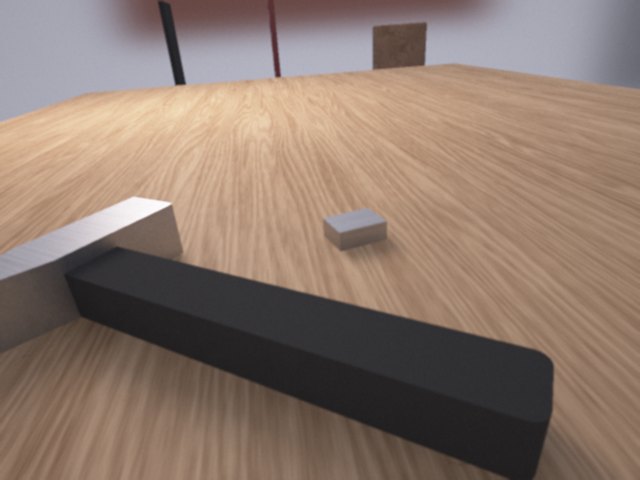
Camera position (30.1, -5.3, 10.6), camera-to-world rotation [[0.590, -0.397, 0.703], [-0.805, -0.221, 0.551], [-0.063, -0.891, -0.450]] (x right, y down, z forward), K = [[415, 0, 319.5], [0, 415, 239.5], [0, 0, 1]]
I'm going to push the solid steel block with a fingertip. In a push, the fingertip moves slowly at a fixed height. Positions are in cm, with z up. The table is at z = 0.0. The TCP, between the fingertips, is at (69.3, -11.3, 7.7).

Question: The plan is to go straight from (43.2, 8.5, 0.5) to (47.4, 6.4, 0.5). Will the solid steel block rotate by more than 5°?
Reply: No.
